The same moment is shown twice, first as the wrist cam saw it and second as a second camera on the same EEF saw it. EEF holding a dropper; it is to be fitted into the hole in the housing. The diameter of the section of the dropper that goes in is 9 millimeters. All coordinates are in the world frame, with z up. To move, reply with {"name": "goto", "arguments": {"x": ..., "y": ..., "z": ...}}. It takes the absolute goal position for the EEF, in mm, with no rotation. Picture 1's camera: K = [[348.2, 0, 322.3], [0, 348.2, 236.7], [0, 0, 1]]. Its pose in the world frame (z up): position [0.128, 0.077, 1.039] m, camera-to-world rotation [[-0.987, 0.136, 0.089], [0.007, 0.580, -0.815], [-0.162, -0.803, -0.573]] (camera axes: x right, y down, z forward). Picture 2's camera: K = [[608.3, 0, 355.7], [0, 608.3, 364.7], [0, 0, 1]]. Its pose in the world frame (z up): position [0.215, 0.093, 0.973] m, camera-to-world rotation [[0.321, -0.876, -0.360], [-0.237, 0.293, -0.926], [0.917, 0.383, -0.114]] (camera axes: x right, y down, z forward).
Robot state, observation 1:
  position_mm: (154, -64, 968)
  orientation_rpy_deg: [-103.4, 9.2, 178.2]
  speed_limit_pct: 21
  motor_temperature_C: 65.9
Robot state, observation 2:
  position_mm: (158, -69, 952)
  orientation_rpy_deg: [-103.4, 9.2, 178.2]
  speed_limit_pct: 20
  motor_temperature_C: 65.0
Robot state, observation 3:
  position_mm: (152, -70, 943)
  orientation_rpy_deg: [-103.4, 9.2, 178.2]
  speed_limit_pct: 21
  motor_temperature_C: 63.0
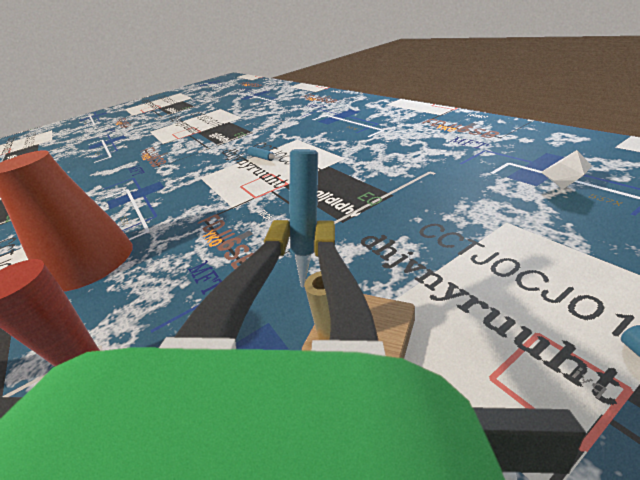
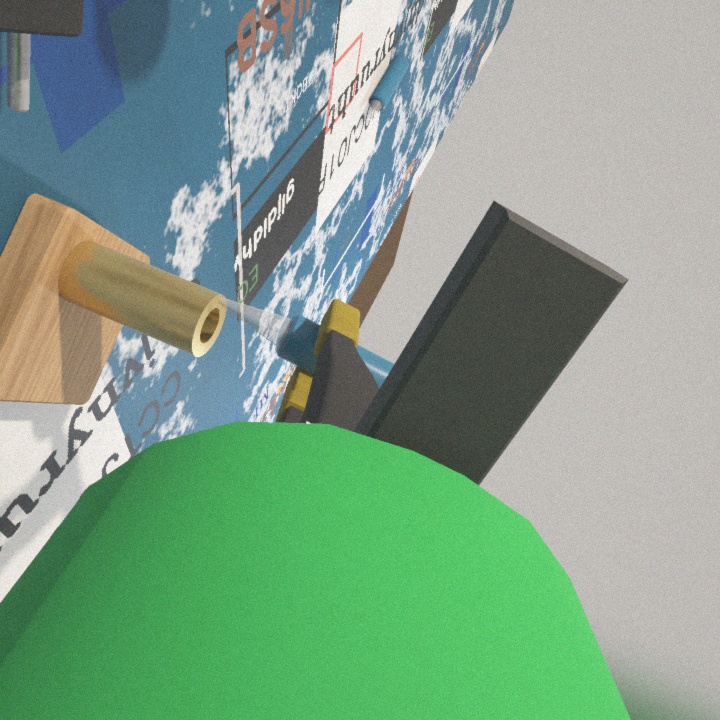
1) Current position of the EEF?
(152, -70, 943)
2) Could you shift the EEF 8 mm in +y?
{"name": "goto", "arguments": {"x": 152, "y": -62, "z": 943}}
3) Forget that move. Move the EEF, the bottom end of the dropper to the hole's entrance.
{"name": "goto", "arguments": {"x": 142, "y": -74, "z": 940}}
